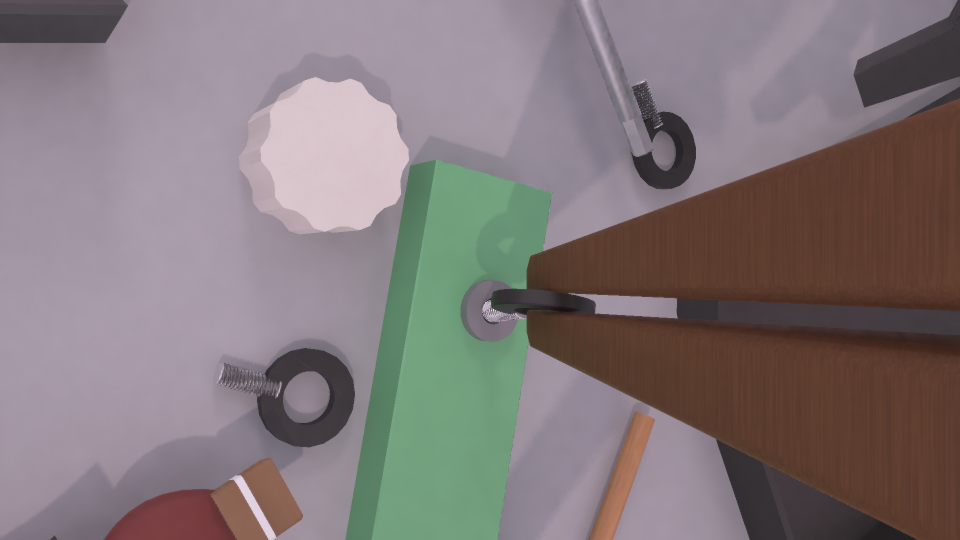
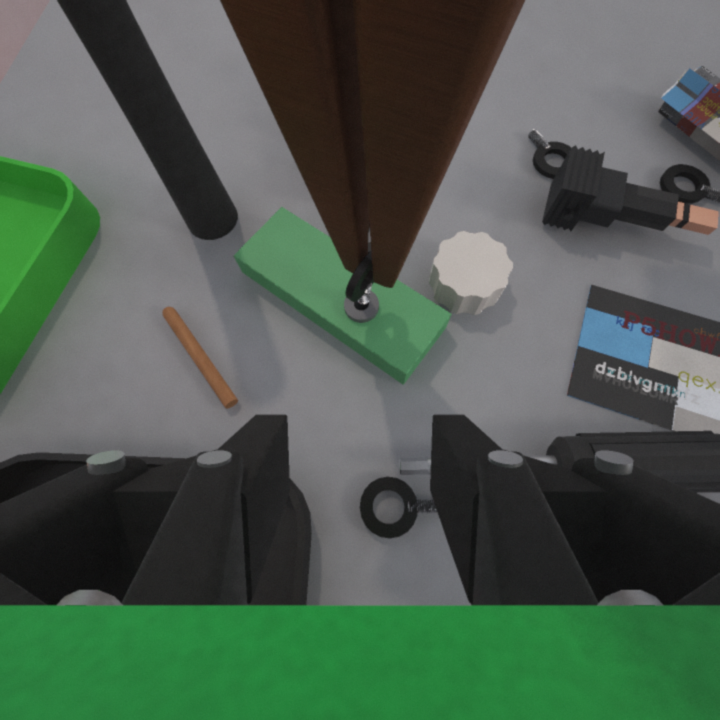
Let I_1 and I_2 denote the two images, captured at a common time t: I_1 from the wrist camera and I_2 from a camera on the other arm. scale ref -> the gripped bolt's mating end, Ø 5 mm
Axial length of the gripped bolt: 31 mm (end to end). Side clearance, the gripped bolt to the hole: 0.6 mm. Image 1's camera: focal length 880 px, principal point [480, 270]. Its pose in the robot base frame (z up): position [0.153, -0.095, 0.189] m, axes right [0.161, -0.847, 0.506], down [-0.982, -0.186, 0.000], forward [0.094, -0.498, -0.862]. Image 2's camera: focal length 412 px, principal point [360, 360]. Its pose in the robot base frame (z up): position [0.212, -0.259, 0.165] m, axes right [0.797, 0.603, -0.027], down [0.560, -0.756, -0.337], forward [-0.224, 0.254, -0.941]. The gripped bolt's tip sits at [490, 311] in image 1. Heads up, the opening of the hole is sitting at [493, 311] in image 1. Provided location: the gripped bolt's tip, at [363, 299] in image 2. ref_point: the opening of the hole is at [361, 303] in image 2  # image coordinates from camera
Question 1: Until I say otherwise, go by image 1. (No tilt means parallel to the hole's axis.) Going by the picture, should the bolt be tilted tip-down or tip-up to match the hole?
tip-up
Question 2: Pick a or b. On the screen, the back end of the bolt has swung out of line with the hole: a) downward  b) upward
b
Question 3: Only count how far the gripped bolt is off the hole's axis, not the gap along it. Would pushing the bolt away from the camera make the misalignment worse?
No
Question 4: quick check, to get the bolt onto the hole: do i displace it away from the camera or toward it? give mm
away from the camera, 1.6 mm
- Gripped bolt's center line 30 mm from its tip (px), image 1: [571, 302]
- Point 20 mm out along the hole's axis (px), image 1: [543, 314]
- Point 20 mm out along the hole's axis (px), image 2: [360, 277]
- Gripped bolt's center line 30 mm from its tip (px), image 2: [368, 260]
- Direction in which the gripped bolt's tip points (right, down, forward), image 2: [-0.05, 0.29, 0.96]
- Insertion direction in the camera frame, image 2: [0.03, 0.34, 0.94]
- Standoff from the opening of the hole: 1.4 mm
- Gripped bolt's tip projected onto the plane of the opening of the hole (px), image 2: [363, 300]
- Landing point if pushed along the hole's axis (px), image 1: [487, 310]
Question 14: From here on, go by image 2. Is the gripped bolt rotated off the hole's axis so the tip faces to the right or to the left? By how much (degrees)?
Left, 4 degrees
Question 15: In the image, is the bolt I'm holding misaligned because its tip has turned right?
No
